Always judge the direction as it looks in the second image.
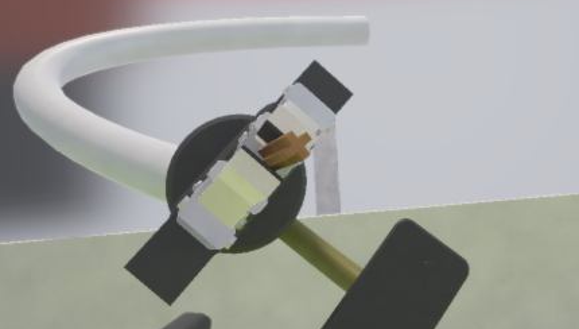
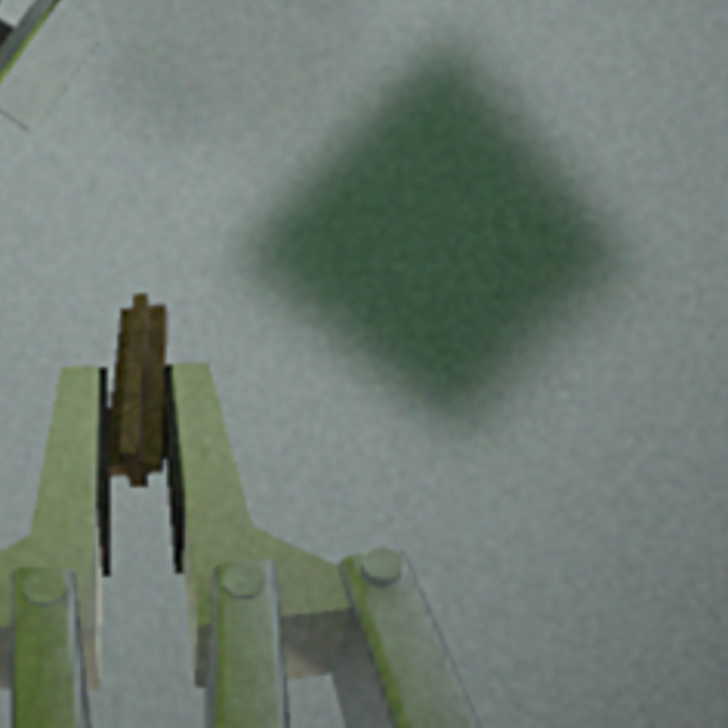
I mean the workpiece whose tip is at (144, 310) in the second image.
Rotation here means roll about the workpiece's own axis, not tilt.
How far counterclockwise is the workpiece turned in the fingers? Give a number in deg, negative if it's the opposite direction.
+9
